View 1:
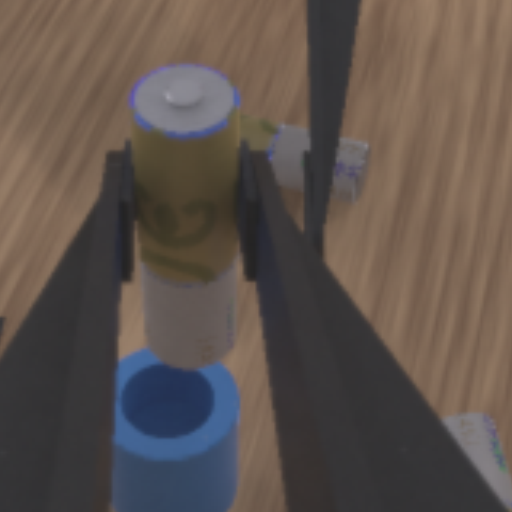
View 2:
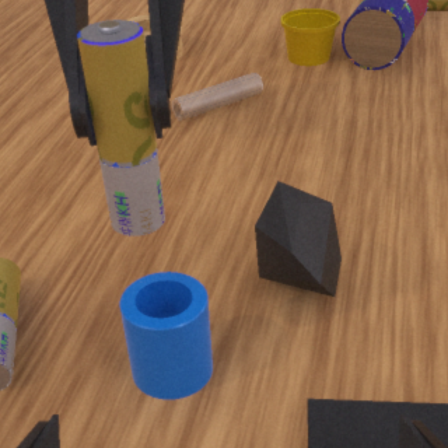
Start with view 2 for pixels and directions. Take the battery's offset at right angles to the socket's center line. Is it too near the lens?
No
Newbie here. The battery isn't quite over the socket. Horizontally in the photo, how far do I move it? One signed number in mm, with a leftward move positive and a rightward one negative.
-4.0 mm
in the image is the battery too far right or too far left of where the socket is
too far left
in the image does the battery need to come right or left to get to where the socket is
right
